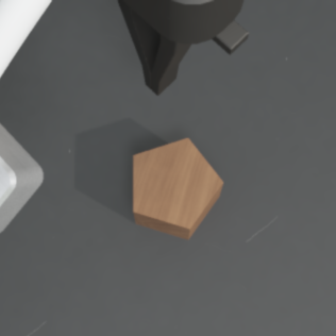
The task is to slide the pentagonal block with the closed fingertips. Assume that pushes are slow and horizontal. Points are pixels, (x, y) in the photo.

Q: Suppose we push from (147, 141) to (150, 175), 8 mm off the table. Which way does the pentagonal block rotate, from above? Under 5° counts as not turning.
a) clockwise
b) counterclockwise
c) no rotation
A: b

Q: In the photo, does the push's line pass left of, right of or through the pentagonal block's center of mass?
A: Left of it

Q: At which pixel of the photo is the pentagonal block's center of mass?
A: (173, 190)

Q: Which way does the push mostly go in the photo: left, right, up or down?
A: down
